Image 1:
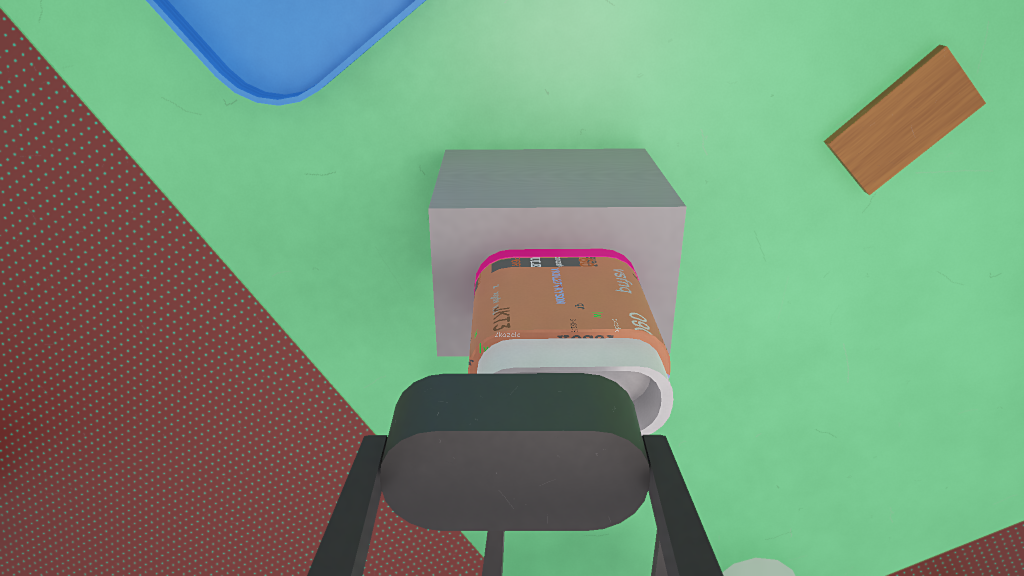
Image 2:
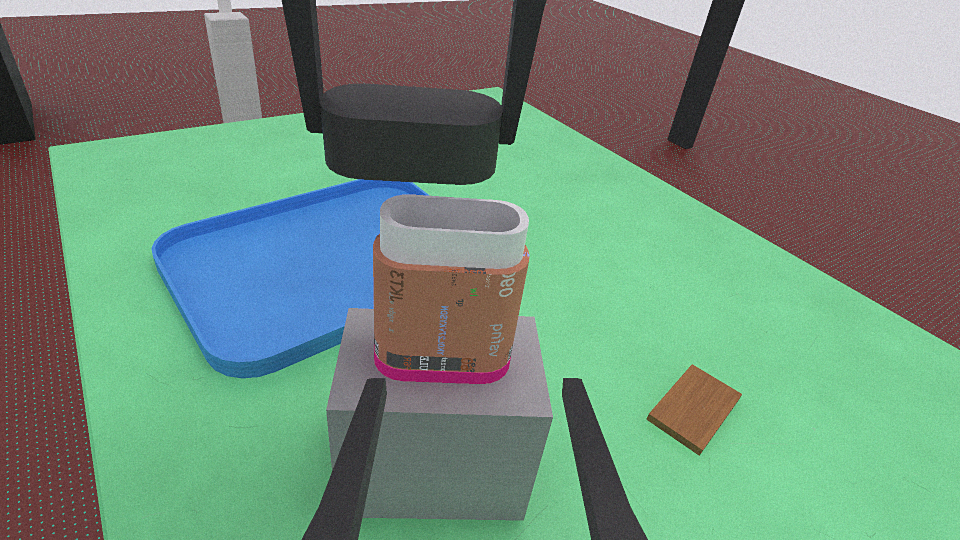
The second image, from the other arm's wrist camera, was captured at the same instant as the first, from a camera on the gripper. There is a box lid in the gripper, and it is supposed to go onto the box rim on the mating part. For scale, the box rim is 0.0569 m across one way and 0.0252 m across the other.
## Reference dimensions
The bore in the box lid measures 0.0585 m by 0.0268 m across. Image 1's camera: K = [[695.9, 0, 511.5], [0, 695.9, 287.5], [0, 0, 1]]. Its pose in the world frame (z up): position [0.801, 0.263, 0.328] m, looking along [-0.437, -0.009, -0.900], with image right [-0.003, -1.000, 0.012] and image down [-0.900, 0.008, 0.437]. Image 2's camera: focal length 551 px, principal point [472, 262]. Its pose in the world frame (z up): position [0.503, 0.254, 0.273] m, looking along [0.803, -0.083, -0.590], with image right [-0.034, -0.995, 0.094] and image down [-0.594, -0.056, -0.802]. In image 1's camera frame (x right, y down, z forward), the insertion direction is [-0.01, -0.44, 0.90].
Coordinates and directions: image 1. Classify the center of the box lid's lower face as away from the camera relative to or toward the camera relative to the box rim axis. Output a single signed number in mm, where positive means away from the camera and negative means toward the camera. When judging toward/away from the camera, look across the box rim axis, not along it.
-9
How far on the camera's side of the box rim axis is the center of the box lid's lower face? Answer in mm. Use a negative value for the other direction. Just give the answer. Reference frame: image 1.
9
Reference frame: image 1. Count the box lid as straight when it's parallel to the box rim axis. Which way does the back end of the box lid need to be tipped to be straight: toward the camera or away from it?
The back end needs to be tipped toward the camera.
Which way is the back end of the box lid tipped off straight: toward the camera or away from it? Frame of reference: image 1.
The back end is tipped away from the camera.
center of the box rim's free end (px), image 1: [574, 404]
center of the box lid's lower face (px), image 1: [514, 421]
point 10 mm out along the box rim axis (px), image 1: [577, 425]
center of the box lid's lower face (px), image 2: [411, 161]
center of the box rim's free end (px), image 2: [455, 213]
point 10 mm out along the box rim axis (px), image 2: [457, 190]
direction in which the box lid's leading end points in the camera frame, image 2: [-0.08, 0.78, 0.62]
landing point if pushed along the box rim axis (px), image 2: [410, 201]
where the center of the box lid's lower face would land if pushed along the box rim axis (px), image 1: [513, 384]
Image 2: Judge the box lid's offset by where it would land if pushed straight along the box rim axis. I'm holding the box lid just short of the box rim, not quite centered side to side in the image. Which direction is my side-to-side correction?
Rightward.
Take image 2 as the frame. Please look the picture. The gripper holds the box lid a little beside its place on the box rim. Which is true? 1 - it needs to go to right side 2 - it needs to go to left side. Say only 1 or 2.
1
